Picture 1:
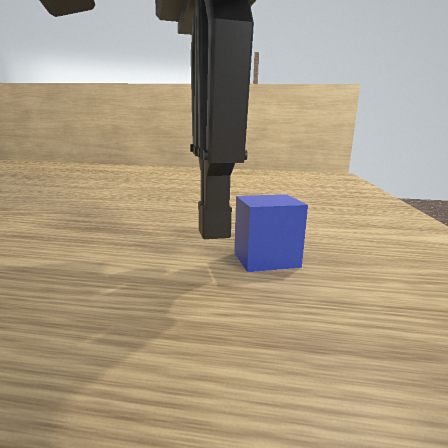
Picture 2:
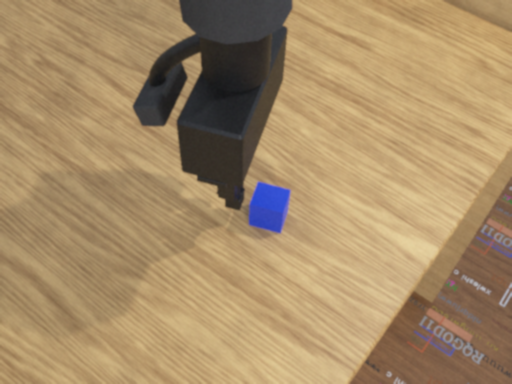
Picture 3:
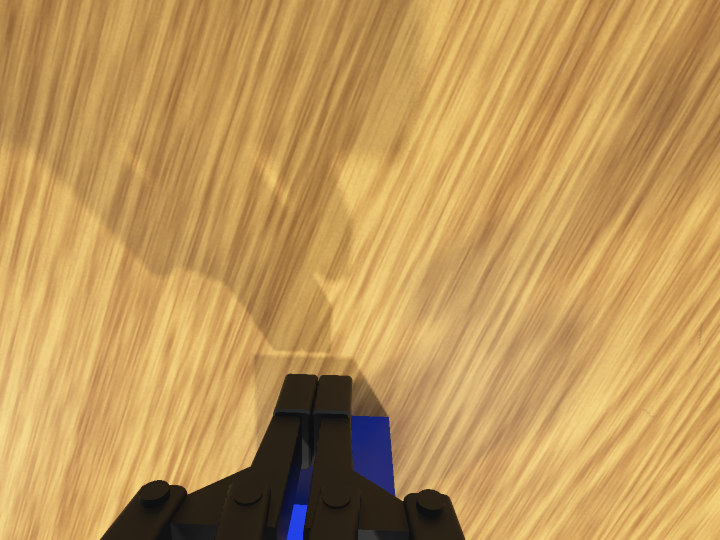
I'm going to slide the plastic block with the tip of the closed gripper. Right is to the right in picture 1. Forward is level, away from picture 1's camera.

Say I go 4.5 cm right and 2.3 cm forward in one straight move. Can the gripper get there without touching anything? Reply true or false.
false
